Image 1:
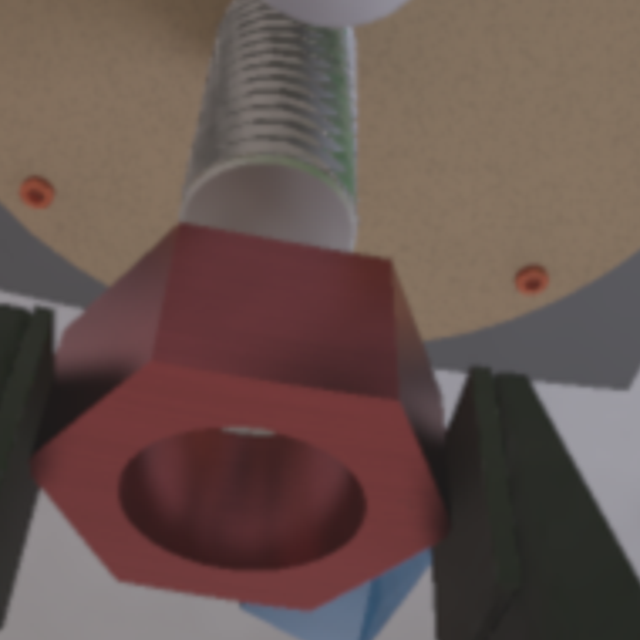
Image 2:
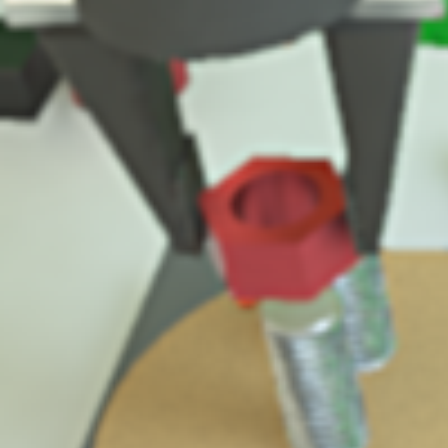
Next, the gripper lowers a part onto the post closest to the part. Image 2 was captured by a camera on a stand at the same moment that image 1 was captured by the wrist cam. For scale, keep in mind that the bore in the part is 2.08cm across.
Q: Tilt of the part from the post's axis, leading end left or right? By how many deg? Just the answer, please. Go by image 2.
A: 0.0°
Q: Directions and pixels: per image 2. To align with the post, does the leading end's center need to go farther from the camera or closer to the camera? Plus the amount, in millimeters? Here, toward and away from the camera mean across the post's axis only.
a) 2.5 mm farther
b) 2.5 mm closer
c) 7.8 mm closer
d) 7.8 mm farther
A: a
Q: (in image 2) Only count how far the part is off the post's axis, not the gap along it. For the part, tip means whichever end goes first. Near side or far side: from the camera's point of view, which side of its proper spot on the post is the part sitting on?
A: Near side
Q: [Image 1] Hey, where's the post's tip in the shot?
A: [267, 232]
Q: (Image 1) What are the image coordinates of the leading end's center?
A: [254, 364]
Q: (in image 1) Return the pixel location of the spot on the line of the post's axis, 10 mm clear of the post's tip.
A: [261, 294]
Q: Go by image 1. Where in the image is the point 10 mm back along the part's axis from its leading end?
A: [247, 443]
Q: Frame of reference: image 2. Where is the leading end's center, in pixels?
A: [287, 256]
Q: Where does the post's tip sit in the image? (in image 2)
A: [301, 306]
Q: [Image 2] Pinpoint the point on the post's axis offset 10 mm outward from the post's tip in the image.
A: [294, 273]
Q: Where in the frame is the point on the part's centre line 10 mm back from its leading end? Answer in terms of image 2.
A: [280, 222]
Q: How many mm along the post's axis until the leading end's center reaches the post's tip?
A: 17.3 mm
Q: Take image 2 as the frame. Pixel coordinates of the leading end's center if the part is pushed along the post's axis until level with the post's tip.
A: [300, 313]
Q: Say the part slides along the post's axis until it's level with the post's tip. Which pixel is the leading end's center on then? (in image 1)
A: [265, 250]
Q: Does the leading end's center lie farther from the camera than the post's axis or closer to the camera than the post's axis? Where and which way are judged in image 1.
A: farther
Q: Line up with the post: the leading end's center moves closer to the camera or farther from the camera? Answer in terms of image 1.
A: closer
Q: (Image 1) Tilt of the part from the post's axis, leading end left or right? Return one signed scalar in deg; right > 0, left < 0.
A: 0.0
